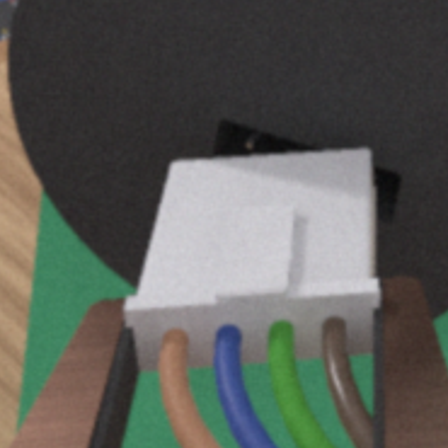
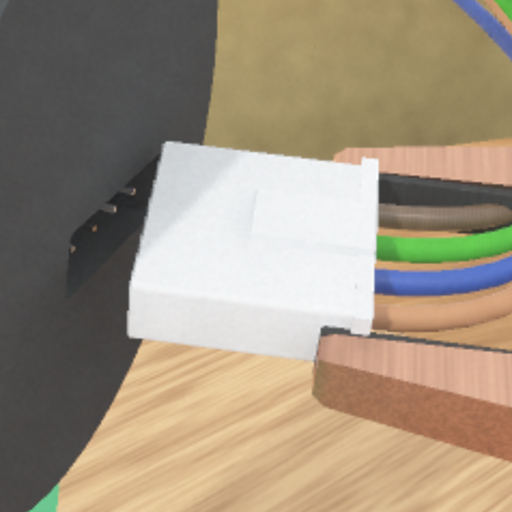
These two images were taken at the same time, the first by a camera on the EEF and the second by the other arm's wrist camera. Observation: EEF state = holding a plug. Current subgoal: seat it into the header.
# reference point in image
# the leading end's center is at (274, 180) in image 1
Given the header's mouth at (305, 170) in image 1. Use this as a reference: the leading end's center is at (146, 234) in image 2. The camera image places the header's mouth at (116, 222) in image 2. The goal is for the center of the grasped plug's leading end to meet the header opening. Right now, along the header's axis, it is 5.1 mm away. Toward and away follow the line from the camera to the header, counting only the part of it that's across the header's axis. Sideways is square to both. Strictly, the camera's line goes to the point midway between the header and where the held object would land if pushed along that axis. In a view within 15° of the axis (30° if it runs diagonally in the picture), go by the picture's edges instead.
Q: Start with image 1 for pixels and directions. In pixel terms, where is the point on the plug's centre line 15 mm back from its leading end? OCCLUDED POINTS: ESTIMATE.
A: (264, 259)

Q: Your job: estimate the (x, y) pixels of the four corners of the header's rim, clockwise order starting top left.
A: (219, 117), (403, 174), (391, 224), (210, 167)

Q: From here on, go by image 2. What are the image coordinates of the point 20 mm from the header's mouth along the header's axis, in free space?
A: (272, 268)

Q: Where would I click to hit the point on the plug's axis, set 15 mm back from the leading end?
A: (273, 251)

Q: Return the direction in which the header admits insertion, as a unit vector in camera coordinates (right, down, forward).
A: [-0.93, -0.29, 0.24]

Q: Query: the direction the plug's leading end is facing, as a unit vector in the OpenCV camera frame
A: [-0.99, -0.13, 0.04]

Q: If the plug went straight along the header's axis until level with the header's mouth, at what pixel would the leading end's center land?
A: (106, 223)

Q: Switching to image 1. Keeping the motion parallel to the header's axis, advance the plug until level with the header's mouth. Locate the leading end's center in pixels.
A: (286, 157)

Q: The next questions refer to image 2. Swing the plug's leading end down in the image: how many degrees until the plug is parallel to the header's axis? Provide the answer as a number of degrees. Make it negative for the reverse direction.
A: -9.1

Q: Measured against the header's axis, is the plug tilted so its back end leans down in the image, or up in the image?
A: up

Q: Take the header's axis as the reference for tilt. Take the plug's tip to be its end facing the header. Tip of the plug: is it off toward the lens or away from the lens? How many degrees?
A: Toward the lens, 12.0°

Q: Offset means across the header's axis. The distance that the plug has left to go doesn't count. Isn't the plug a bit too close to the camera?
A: Yes

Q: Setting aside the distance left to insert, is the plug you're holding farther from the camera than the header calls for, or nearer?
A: Nearer

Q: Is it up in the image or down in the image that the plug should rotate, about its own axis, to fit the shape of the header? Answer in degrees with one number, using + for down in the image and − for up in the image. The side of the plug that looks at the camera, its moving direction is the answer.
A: -13.4
